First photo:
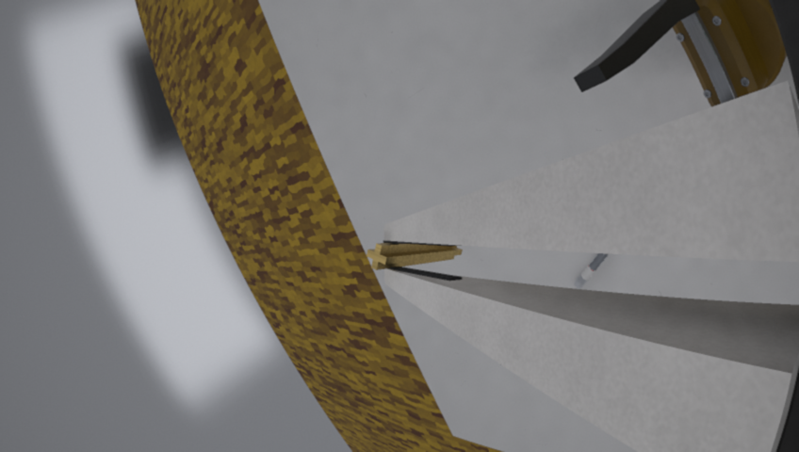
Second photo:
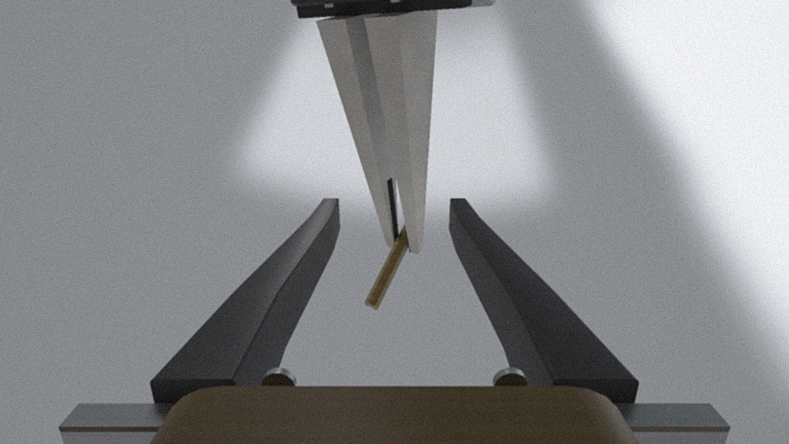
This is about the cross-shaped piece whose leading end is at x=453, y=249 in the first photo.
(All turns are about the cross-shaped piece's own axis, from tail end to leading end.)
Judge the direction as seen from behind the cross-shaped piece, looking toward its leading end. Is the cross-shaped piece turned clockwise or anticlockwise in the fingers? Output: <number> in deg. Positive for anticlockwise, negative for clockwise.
-17

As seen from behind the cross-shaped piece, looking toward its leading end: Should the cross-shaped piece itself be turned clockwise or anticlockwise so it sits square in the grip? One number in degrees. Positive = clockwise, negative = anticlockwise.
-17
